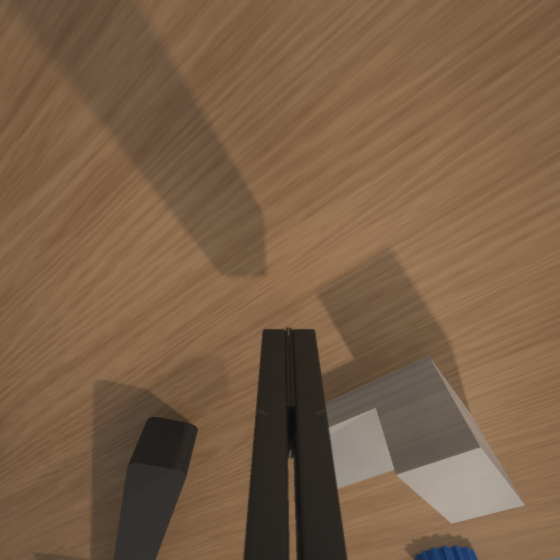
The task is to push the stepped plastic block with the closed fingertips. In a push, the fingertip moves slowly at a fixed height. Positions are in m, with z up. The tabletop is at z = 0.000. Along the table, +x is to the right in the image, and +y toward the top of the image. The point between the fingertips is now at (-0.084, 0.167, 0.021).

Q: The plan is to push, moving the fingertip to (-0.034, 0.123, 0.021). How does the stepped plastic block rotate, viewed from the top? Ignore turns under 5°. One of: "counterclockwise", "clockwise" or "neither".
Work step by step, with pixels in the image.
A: The push goes from (288, 354) to (411, 433).
In the image, it goes mostly right.
The center of mass is at (404, 439). Projected to the push's height, it's at (409, 454).
The push's line passes above the center of mass.
Pushing right, above the center of mass, turns it clockwise.
Answer: clockwise
